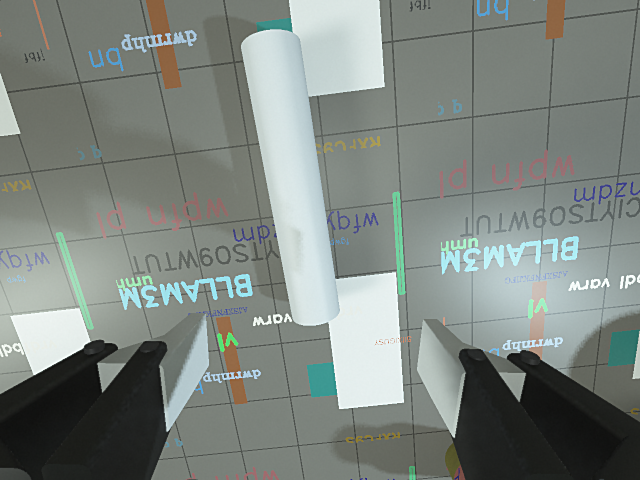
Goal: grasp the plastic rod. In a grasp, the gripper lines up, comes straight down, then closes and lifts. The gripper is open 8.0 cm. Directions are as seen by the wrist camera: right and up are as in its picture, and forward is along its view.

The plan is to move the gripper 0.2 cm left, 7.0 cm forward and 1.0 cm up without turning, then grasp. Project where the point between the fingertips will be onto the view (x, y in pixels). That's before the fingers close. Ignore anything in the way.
(313, 285)

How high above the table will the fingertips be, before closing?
0.8 cm

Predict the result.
It's held firmly, and lifts cleanly.

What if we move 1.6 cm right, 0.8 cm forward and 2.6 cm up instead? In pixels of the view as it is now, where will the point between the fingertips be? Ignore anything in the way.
(354, 270)

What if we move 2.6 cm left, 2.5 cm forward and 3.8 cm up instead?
(258, 242)
